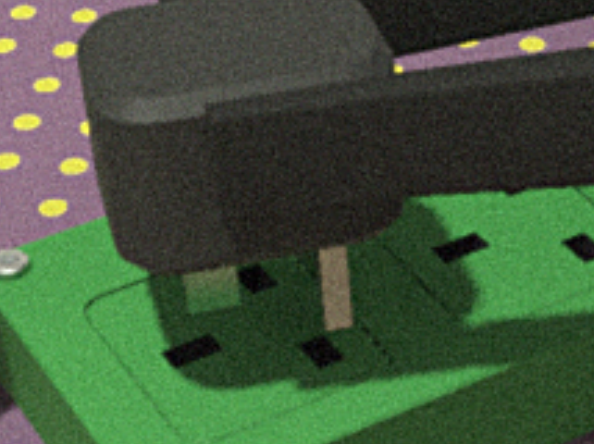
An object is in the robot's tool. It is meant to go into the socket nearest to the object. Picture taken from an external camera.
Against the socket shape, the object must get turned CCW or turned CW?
CCW

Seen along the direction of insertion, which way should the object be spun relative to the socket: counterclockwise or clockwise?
It should be spun counterclockwise.

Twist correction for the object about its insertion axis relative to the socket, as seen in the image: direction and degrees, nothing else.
counterclockwise 16°

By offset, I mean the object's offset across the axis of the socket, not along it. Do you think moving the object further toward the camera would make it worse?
No

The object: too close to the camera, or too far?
Too far

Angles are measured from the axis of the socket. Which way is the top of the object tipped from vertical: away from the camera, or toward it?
away

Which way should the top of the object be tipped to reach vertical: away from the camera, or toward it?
toward

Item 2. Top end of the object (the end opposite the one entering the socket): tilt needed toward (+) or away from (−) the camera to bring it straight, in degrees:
7°

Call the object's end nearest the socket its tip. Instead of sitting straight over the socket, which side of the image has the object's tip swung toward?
Right

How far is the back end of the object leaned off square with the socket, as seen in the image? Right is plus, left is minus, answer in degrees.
-2°

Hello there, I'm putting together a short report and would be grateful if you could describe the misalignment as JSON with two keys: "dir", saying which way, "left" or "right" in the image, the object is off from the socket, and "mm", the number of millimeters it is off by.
{"dir": "right", "mm": 4.5}
